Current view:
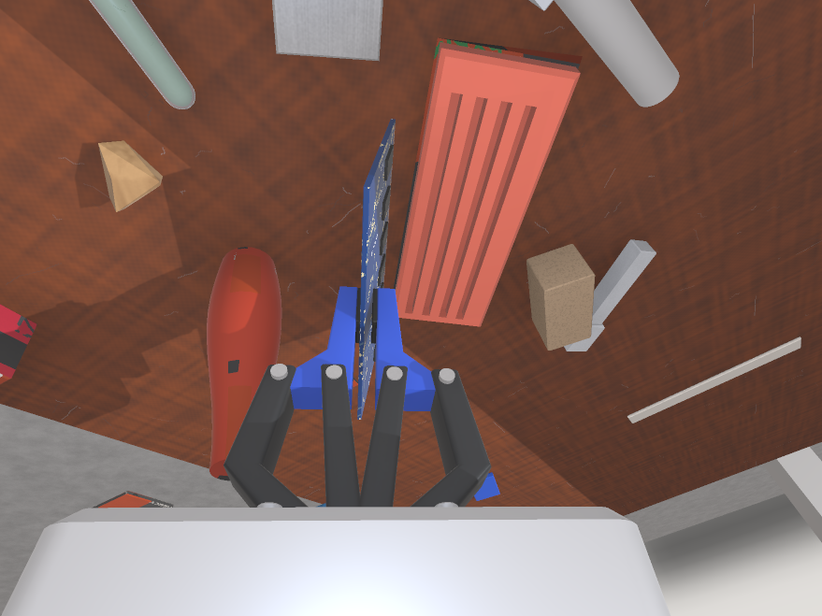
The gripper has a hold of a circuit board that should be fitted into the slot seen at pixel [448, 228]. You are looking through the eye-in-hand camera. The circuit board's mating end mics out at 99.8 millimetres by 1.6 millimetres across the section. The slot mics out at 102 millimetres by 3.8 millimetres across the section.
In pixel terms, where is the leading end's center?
(384, 246)
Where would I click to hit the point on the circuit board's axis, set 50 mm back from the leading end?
(361, 330)
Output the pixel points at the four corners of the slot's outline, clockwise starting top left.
(476, 98), (487, 100), (429, 314), (421, 314)
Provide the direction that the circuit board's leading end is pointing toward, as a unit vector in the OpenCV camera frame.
[0.11, -0.68, 0.73]
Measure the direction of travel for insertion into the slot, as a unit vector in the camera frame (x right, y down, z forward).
[0.00, -0.72, 0.69]
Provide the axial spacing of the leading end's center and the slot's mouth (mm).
6.5 mm
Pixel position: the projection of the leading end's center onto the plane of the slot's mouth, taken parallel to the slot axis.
(385, 236)
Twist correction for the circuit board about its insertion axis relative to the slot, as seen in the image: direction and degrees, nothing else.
clockwise 4°
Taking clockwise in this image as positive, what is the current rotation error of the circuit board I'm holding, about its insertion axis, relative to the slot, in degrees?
-4°
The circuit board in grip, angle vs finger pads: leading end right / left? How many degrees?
right, 9°
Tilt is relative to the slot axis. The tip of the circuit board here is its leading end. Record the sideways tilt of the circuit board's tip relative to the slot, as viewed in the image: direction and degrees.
Right, 6°
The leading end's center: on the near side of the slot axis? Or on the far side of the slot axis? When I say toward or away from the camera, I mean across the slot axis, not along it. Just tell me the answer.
far side
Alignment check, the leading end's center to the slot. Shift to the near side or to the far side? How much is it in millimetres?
near side, 3.7 mm
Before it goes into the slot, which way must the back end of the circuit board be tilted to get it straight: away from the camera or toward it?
The back end must be tilted 4° away from the camera.
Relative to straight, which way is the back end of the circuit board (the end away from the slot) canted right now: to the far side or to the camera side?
Camera side
